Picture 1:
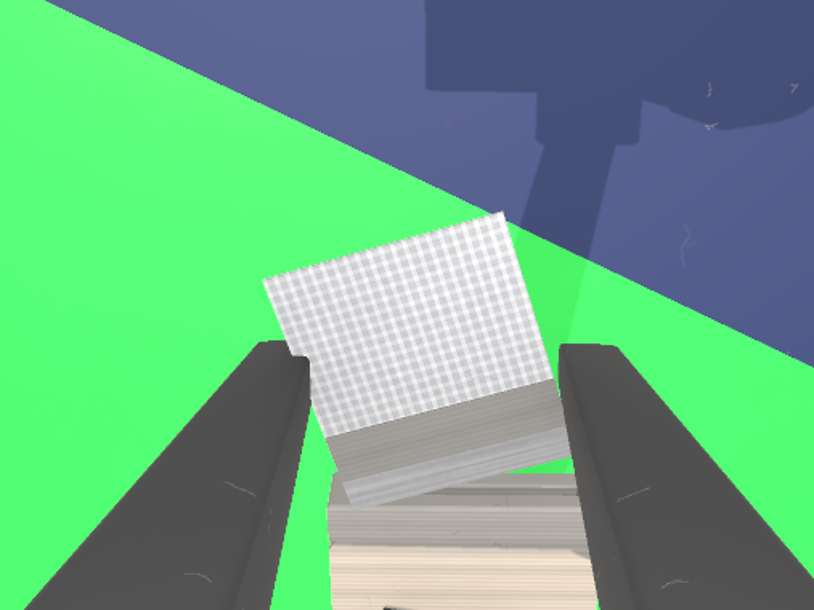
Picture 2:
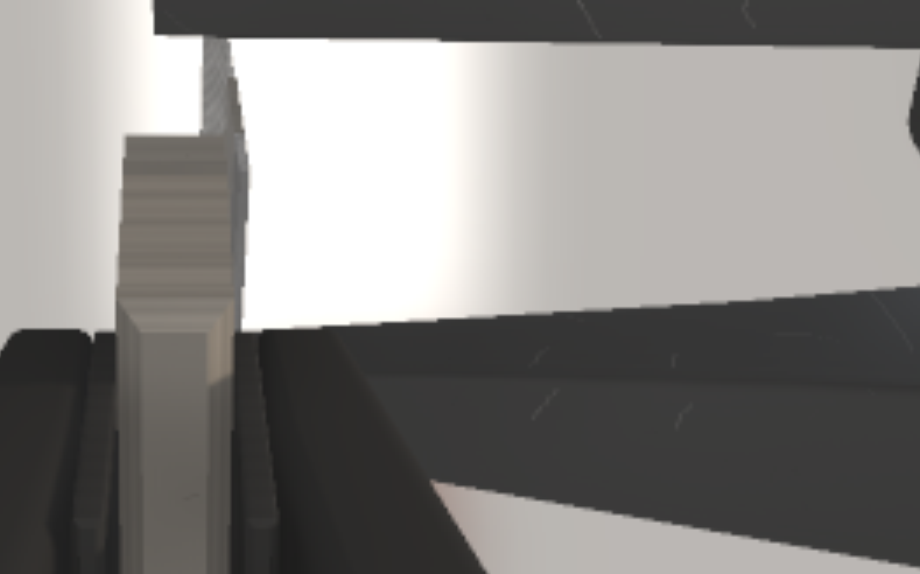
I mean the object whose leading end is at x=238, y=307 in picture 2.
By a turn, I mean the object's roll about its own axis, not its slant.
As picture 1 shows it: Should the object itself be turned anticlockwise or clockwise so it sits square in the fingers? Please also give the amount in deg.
1° anticlockwise

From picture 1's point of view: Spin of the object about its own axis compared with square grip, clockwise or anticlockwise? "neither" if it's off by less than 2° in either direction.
neither
